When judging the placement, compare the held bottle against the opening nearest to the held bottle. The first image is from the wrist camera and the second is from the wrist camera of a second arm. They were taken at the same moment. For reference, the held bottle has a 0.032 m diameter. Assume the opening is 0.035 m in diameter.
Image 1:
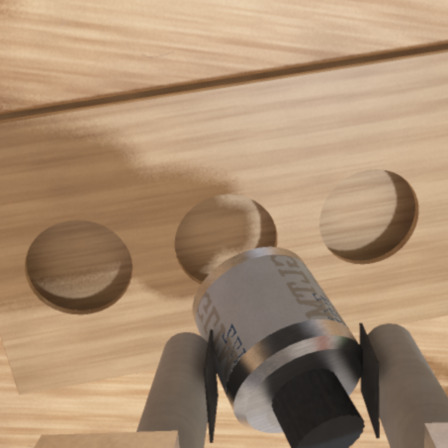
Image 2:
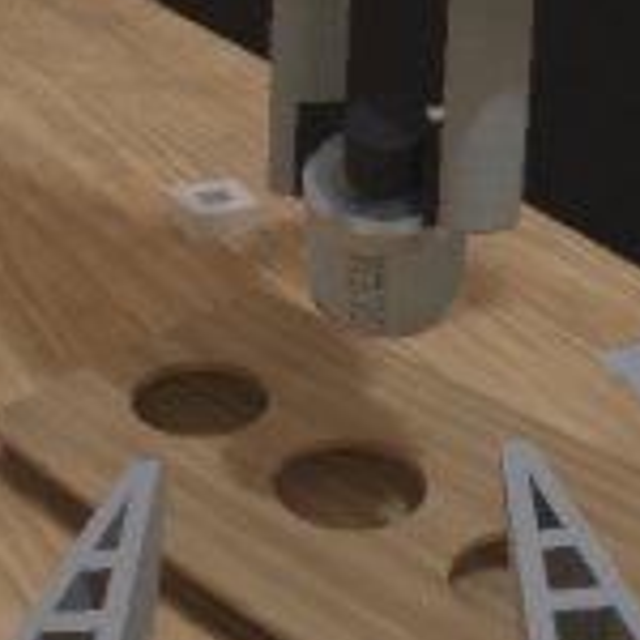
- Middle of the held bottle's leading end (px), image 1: (248,289)
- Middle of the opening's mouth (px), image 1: (226,243)
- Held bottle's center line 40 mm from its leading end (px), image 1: (318,417)
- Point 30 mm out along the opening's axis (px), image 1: (240,286)
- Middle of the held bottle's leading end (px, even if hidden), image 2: (386,287)
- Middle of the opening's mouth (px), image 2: (350,482)
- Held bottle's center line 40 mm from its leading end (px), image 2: (386,143)
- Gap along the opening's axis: 46.8 mm
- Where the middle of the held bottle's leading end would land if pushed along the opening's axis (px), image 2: (374,468)
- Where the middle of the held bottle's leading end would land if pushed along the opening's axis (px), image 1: (224,221)
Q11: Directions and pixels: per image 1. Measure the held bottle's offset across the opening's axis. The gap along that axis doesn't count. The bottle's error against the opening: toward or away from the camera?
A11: Toward
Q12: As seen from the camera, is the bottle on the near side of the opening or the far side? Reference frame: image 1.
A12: near
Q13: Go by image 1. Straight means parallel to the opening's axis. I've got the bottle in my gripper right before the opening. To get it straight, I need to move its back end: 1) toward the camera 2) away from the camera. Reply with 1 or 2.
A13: 1
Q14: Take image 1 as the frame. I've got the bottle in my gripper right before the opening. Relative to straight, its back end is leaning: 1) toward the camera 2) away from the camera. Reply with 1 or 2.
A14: 2
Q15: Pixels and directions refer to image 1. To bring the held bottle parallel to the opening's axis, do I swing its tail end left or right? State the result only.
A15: Left
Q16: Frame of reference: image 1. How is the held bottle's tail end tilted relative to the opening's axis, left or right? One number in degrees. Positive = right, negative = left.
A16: 8
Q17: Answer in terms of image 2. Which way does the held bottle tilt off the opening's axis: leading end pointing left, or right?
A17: Right
